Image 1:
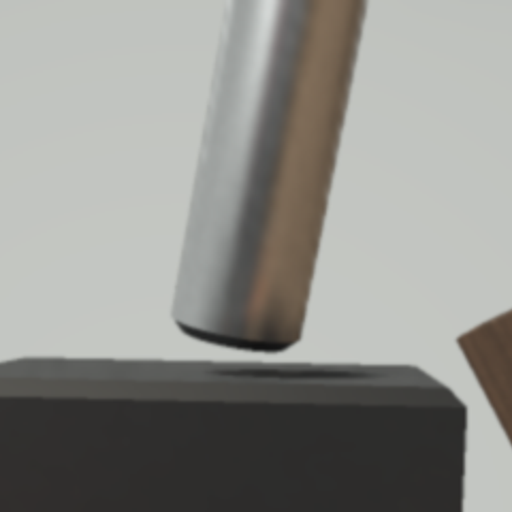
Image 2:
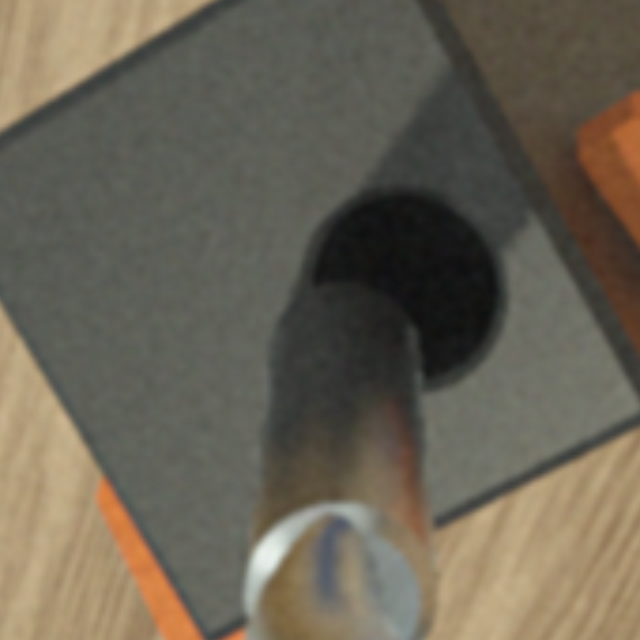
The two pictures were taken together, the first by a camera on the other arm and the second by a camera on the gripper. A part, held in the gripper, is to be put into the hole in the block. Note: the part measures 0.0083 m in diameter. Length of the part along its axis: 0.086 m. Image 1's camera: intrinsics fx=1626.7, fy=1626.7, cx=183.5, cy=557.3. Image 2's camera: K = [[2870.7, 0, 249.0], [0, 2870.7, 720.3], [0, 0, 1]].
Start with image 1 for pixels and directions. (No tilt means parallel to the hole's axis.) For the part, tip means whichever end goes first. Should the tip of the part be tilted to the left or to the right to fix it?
The tip should be tilted to the right.
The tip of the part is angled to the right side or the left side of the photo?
It is angled to the left side.
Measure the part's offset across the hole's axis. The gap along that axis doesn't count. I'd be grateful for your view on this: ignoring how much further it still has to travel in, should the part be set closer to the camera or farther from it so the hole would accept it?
farther
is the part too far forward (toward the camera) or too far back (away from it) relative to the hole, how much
too far forward, 1.0 mm
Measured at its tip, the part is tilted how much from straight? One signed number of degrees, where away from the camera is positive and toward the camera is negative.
+7.9°
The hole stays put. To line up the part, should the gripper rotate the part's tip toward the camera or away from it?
Rotate the tip 7.9° toward the camera.
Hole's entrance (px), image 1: [297, 374]
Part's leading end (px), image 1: [233, 339]
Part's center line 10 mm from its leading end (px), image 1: [263, 178]
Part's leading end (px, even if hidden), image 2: [343, 352]
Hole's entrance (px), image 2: [403, 291]
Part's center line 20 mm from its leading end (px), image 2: [342, 465]
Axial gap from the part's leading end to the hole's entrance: 2.1 mm
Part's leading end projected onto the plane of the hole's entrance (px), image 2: [351, 343]
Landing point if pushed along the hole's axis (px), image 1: [232, 373]
